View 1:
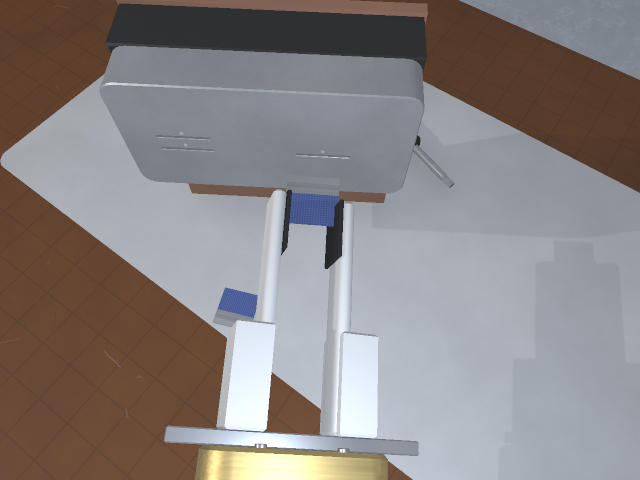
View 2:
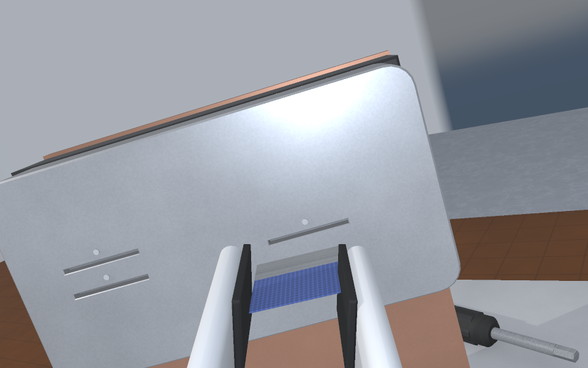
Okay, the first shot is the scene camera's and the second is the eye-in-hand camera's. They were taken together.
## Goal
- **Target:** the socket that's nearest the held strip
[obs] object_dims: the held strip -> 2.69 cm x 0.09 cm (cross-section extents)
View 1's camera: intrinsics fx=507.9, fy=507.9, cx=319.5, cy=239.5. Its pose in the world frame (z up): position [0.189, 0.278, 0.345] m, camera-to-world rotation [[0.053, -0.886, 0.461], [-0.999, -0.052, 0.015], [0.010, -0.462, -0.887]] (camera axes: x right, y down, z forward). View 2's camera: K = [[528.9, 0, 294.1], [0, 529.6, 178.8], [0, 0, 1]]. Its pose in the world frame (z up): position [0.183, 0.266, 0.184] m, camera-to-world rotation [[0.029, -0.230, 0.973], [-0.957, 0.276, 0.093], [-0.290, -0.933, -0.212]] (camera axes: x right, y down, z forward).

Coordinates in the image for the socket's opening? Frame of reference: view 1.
x=322, y=156
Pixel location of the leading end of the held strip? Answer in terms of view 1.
x=313, y=177
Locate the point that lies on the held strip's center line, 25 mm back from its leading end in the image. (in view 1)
x=310, y=220
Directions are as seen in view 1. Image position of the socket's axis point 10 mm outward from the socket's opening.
x=321, y=171
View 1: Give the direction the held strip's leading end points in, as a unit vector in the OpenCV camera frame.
[0.06, -0.92, 0.39]
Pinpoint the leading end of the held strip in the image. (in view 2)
x=298, y=256
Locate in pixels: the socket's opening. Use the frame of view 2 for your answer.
x=308, y=232
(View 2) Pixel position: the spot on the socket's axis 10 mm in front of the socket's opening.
x=308, y=242
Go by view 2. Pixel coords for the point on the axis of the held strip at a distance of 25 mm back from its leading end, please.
x=297, y=297
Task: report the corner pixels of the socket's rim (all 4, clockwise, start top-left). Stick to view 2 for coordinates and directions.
x=268, y=240, x=347, y=218, x=349, y=223, x=269, y=245
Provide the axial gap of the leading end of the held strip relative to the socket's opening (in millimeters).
11.7 mm
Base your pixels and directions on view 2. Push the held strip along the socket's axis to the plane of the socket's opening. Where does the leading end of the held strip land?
x=299, y=243
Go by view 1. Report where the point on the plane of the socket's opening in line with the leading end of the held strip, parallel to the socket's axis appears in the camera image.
x=315, y=159
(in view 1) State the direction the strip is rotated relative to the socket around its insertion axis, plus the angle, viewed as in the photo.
clockwise, 2°
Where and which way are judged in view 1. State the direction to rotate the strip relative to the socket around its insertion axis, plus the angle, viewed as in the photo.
counterclockwise, 2°
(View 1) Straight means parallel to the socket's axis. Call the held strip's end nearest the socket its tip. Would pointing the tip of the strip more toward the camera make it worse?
Yes
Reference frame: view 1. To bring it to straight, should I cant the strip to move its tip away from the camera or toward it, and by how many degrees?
Tip away from the camera, 4°
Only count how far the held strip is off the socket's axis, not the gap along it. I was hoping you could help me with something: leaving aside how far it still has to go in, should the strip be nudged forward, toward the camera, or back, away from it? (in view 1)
forward
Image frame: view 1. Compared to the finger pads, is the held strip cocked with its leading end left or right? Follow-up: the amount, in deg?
right, 1°
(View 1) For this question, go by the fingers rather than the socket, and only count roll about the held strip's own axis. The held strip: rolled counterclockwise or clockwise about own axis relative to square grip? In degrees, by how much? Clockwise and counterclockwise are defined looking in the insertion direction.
counterclockwise, 15°
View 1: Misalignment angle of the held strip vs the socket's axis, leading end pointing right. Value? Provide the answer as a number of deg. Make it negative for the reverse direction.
0
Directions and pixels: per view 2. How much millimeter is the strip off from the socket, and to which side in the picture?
2.9 mm to the left
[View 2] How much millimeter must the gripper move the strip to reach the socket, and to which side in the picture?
2.9 mm to the right
